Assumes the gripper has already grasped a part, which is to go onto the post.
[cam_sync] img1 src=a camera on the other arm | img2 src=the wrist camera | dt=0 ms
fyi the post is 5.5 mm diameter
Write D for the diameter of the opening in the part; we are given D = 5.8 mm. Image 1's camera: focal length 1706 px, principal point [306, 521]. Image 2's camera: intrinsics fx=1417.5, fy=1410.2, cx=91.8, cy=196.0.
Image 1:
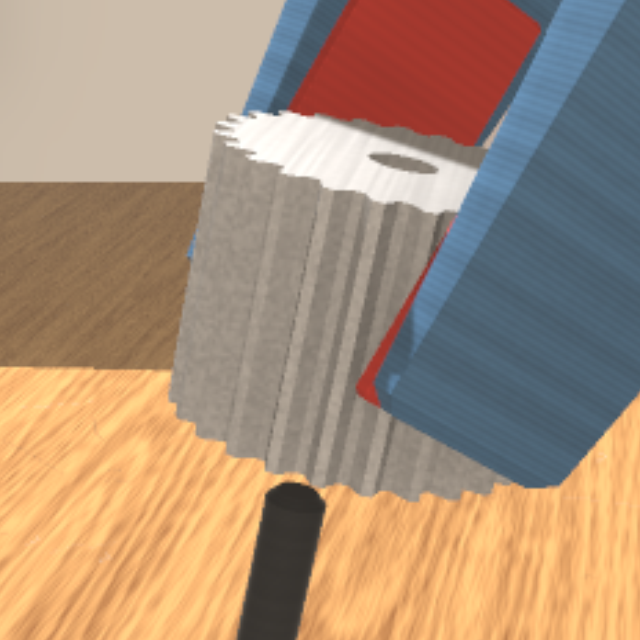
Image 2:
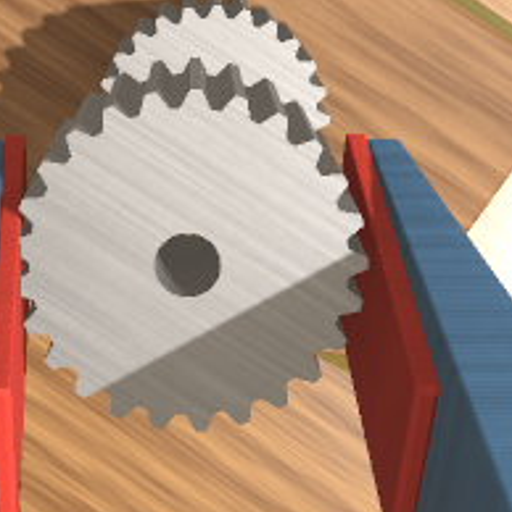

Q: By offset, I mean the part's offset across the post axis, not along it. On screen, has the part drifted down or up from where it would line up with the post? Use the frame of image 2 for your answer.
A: Down
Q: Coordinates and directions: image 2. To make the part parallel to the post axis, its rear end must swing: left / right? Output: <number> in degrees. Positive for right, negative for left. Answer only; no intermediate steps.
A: 0.0
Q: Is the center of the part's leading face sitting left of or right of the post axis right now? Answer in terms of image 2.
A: Left
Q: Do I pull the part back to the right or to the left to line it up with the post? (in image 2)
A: right
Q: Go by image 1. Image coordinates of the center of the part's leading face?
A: [346, 423]
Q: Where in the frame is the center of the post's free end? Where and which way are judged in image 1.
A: [298, 490]
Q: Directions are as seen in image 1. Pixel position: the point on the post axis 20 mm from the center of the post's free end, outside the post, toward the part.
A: [344, 273]
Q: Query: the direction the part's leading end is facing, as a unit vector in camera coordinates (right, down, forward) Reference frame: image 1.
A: [-0.19, 0.90, 0.40]
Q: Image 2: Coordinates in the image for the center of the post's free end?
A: [216, 176]
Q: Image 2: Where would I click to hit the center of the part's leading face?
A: [188, 207]
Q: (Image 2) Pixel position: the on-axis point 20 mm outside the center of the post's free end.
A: [219, 219]
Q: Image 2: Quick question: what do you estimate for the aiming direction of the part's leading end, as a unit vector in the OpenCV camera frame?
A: [0.07, -0.22, 0.97]
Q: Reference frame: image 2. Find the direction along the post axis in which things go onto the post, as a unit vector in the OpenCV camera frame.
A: [0.07, -0.22, 0.97]
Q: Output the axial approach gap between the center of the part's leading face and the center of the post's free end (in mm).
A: 7.7 mm
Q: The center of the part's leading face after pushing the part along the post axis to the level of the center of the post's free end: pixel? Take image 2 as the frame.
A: [188, 191]
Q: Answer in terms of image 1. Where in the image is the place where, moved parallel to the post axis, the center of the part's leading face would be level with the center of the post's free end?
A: [328, 504]
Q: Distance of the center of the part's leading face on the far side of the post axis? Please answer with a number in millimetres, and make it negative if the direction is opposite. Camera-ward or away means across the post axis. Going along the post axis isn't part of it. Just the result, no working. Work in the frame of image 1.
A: -1.7
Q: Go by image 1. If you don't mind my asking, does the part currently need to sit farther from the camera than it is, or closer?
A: farther
